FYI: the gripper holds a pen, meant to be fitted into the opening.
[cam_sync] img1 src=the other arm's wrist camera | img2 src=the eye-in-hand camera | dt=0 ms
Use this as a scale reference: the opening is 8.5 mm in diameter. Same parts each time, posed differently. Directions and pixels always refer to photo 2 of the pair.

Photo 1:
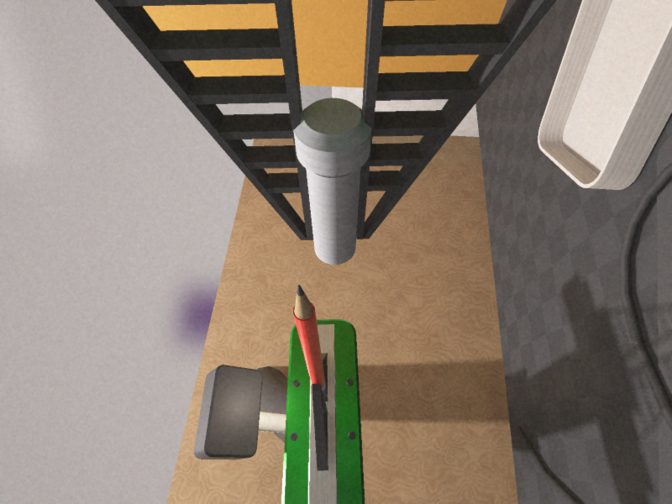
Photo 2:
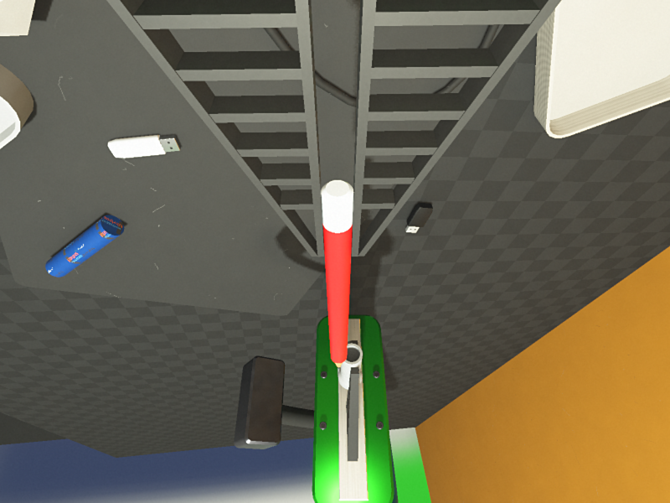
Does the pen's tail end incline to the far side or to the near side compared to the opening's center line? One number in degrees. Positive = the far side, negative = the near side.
0
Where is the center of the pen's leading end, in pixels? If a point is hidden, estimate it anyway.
(338, 368)

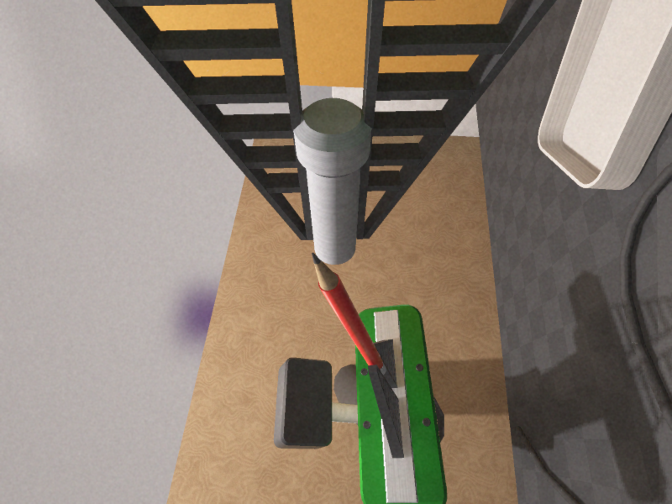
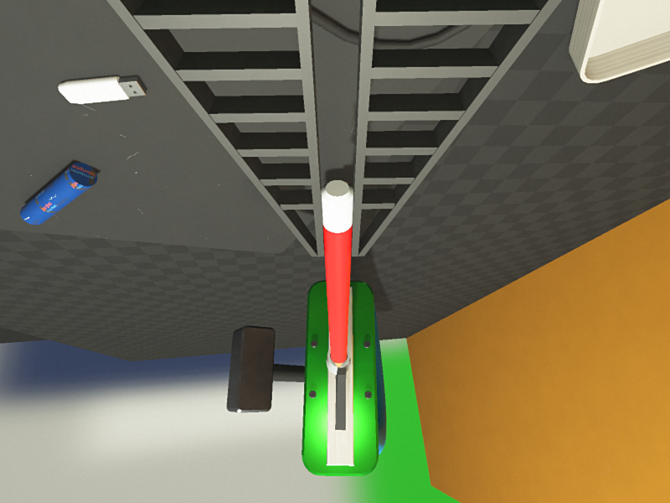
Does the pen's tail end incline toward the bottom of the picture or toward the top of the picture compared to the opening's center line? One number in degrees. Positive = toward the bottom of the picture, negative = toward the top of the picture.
-14
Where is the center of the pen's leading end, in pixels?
(338, 368)

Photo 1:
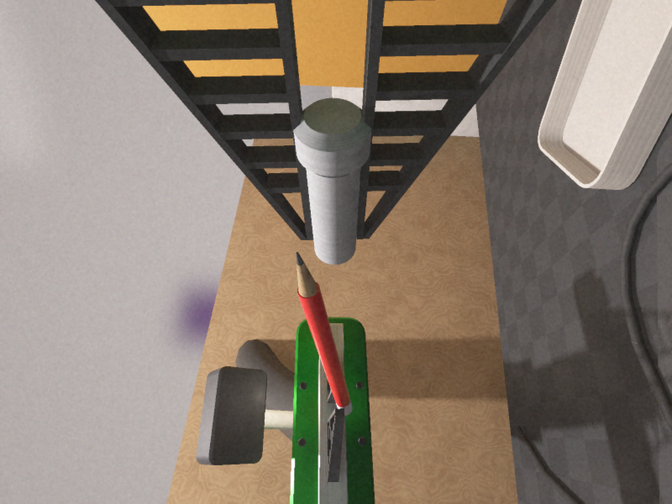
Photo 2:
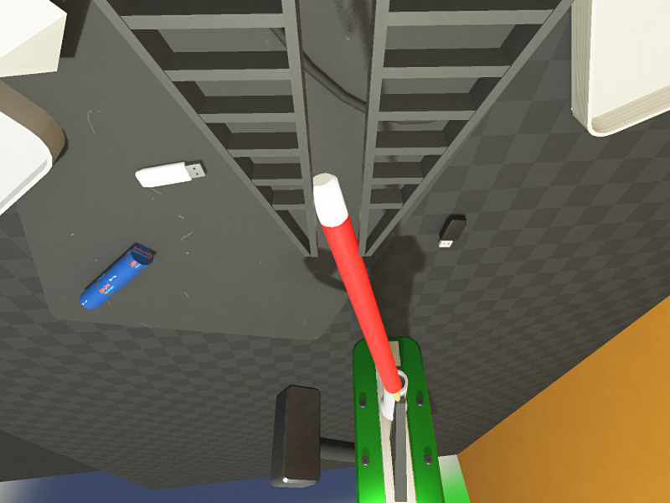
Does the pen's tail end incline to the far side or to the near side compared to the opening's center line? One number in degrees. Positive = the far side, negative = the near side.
5
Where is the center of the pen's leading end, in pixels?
(399, 402)

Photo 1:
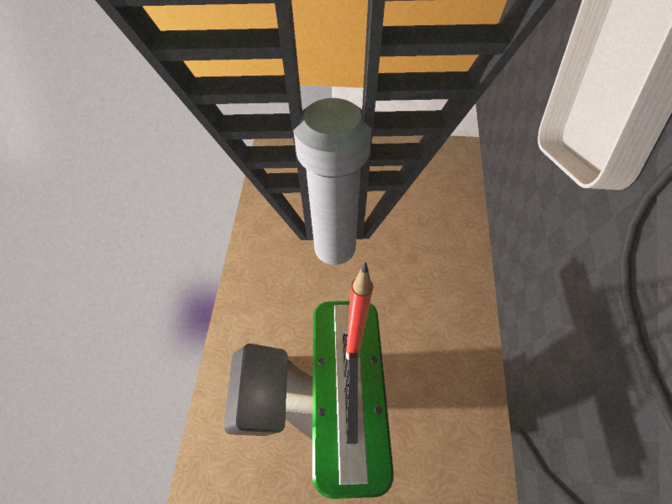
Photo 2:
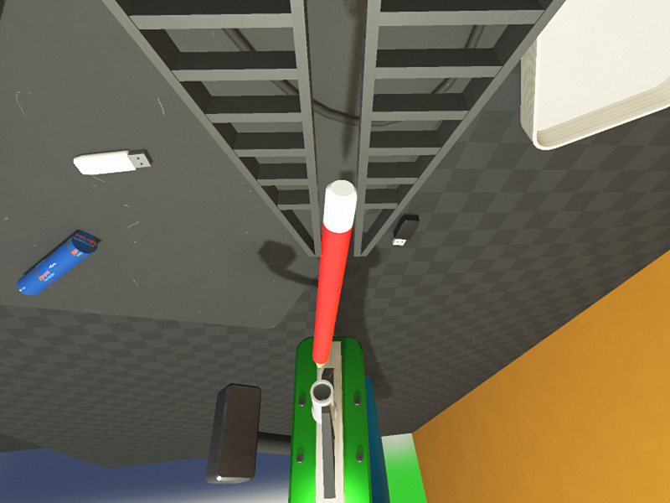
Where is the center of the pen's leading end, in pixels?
(319, 368)
